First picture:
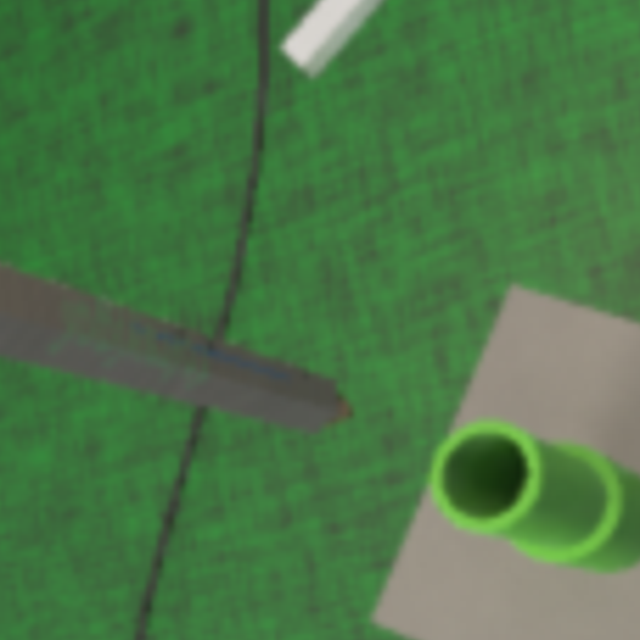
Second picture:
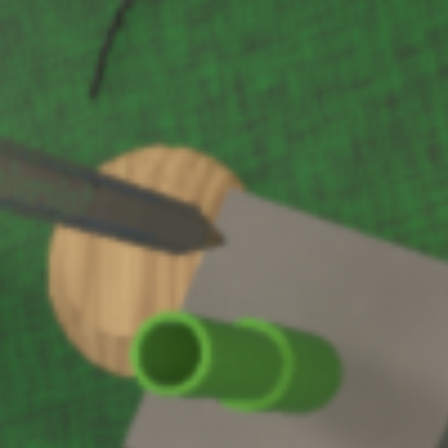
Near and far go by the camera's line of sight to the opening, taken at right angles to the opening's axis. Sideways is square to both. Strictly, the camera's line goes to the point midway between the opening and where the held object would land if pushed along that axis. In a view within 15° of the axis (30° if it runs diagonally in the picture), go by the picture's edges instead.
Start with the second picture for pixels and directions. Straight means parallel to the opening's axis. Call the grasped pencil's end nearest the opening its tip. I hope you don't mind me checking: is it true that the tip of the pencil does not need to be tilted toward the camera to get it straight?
Yes

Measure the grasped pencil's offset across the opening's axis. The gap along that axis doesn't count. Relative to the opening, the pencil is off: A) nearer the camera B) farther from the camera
A

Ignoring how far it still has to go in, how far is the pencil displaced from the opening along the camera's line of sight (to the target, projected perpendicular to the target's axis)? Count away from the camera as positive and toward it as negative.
-4.2 mm

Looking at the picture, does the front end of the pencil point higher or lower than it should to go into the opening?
higher

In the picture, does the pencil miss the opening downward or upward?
It misses upward in the picture.
